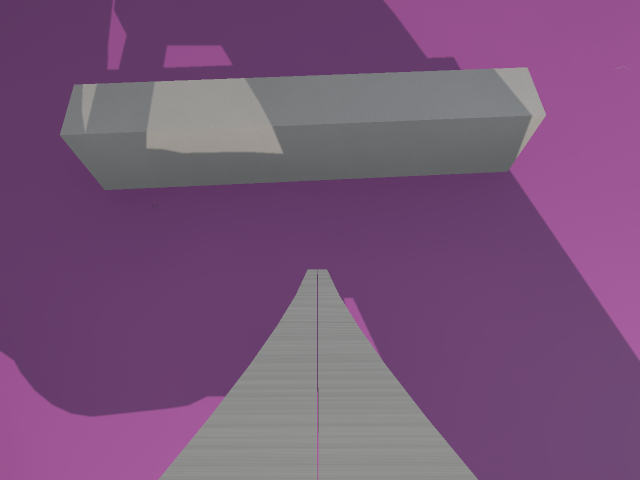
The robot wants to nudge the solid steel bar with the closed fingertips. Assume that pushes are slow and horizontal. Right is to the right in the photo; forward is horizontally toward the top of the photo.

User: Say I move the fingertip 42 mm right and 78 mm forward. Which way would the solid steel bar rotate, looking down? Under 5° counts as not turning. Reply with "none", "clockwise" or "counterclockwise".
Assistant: counterclockwise

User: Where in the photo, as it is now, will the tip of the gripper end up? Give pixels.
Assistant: [435, 78]
